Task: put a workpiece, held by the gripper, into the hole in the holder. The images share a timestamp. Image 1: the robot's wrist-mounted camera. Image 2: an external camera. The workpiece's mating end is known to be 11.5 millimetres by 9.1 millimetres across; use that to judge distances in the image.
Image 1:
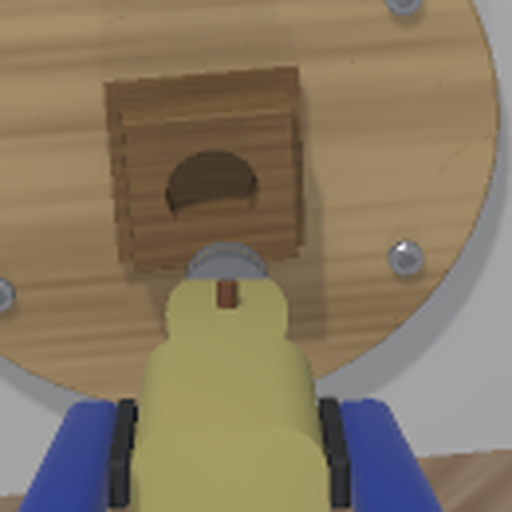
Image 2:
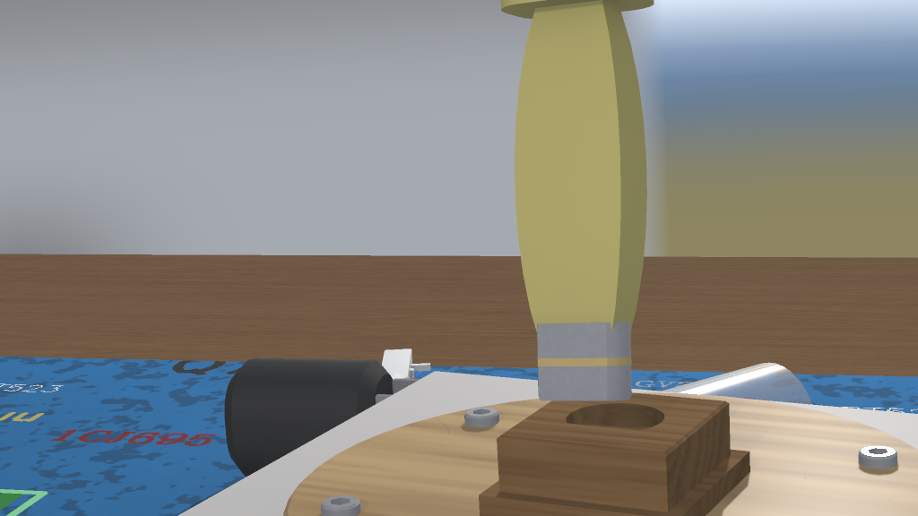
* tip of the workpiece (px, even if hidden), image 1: (226, 281)
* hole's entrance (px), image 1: (212, 192)
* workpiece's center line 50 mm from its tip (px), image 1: (228, 394)
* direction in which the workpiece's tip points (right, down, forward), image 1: [0.04, -0.21, 0.98]
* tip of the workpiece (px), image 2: (585, 399)
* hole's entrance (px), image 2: (615, 417)
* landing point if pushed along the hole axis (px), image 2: (587, 444)
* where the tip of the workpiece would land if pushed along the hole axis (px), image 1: (222, 262)

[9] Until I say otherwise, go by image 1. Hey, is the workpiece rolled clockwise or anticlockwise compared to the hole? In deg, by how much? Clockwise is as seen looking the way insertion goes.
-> clockwise, 3 degrees

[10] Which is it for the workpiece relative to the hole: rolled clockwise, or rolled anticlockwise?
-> clockwise

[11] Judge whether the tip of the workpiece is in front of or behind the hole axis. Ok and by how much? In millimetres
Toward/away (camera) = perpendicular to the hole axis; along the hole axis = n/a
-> behind, 11.0 mm

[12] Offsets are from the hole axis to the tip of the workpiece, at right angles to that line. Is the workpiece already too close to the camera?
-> No

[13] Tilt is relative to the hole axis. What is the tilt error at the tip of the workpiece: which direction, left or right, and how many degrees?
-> Right, 3°

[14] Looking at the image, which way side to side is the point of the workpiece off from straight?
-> Right

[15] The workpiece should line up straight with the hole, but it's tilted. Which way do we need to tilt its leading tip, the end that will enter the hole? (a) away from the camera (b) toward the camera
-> b

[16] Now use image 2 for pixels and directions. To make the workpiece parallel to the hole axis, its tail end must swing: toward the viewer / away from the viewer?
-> toward

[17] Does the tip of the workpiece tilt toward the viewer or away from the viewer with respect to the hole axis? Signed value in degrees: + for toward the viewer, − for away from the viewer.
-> 15
